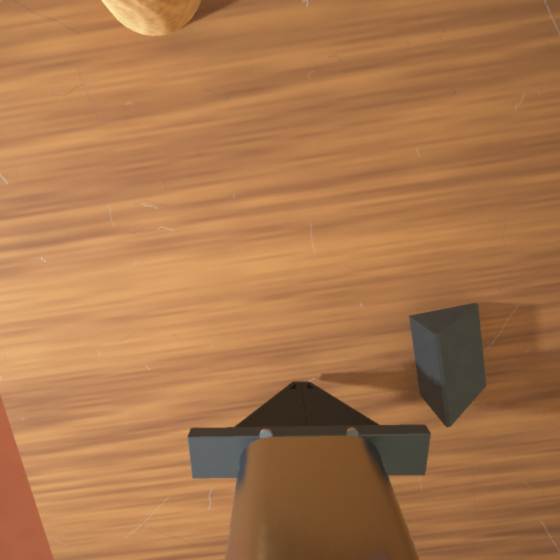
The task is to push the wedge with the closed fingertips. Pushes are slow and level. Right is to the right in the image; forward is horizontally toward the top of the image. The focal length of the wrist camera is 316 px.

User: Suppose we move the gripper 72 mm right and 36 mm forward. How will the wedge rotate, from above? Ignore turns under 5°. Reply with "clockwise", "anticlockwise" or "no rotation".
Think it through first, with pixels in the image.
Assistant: The push goes from (301, 384) to (437, 321).
In the image, it goes mostly right.
The center of mass is at (447, 359).
The push's line passes above the center of mass.
Pushing right, above the center of mass, turns it clockwise.
Answer: clockwise

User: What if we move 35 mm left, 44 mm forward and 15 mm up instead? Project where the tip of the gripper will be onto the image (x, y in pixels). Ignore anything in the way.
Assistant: (231, 315)
